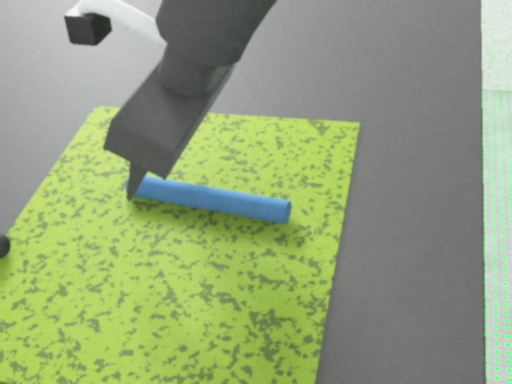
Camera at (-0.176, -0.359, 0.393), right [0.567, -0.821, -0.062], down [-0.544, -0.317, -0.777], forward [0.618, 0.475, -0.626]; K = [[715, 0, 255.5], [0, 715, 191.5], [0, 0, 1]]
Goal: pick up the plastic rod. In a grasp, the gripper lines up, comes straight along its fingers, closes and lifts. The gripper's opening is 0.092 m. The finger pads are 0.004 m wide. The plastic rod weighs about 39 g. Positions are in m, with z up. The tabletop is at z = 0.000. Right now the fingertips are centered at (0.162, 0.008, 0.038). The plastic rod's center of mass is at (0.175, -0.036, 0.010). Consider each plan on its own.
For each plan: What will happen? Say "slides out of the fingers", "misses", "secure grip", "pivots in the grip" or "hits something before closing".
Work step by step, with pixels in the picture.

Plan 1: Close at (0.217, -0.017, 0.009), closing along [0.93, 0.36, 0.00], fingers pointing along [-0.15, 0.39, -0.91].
Open fingertips: (204, 198) and (232, 137)
Their height above the table: 0.009 m
Way in: a finger hits the plastic rod at (210, 190).
Answer: hits something before closing

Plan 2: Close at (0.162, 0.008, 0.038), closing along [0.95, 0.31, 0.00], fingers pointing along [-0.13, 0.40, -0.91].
Open fingertips: (129, 197) and (172, 133)
Their height above the table: 0.038 m
Way in: clear.
Between the pads: nothing. They close 0.020 m short of it.
Answer: misses

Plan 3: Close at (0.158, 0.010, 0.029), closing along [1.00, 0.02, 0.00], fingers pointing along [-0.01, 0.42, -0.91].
Open fingertips: (113, 203) and (183, 146)
Their height above the table: 0.029 m
Way in: clear.
Between the pads: nothing. They close 0.010 m short of it.
Answer: misses

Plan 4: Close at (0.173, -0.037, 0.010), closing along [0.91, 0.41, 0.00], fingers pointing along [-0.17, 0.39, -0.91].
Open fingertips: (192, 235) and (218, 166)
Their height above the table: 0.010 m
Way in: clear.
The fingers overlap it by 0.012 m from their tips.
Width at the pads: 0.019 m
Once gripped, the pads press on it about 10° from head-on.
Weight: about 39 g
Center of mass: (206, 198)
The pads can hold that.
Answer: secure grip

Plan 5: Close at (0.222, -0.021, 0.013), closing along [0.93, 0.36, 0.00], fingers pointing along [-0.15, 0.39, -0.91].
Open fingertips: (211, 193) and (238, 132)
Their height above the table: 0.013 m
Way in: a finger hits the plastic rod at (214, 189).
Answer: hits something before closing
